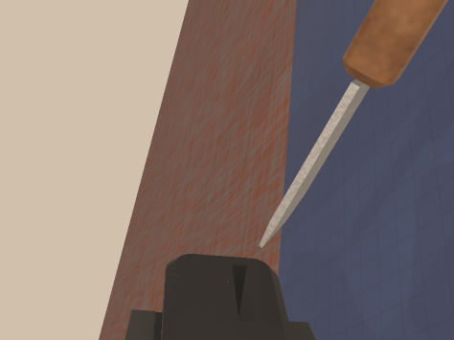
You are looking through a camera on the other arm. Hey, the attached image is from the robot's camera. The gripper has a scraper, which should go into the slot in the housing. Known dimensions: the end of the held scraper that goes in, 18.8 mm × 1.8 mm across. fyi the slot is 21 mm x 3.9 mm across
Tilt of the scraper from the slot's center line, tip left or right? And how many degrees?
left, 17.2 degrees
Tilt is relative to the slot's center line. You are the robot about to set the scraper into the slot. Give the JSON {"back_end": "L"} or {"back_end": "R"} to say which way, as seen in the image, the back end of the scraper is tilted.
{"back_end": "R"}
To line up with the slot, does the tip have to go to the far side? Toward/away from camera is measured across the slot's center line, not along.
no
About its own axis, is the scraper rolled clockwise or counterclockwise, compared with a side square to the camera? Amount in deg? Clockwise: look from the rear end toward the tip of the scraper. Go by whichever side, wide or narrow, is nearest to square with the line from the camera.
clockwise, 5.7 degrees
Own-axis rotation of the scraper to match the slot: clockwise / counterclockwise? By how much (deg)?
counterclockwise, 29.5 degrees
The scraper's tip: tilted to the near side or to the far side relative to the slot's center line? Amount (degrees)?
far side, 1.0 degrees
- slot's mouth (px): [243, 291]
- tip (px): [272, 233]
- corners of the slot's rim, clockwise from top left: [232, 264], [247, 265], [256, 322], [238, 320]
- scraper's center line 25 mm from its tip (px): [323, 147]
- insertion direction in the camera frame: [-0.08, 0.90, 0.43]
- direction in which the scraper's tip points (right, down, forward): [-0.36, 0.80, 0.47]
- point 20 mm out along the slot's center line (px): [255, 220]
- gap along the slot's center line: 14.3 mm
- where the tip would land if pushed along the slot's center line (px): [263, 282]
